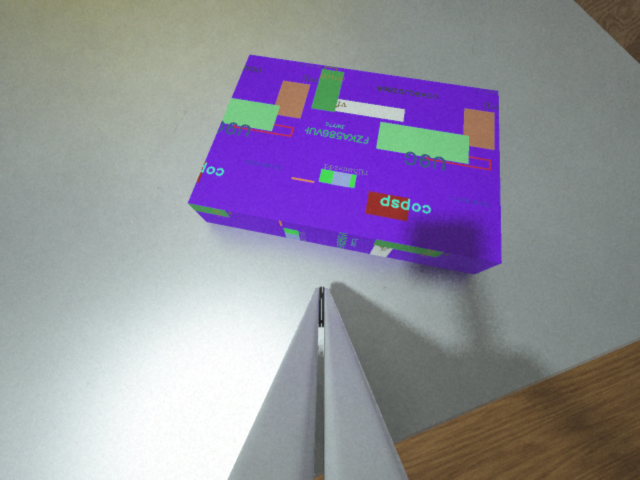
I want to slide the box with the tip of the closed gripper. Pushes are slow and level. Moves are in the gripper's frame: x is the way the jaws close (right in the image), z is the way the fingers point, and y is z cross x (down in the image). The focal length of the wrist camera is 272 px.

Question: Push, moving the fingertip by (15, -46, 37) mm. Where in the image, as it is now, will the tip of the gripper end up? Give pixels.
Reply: (349, 193)

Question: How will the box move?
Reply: It slides along with almost no turn.

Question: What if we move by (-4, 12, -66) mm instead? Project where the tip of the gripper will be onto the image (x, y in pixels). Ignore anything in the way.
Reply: (305, 439)

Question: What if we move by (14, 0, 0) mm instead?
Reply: (348, 294)
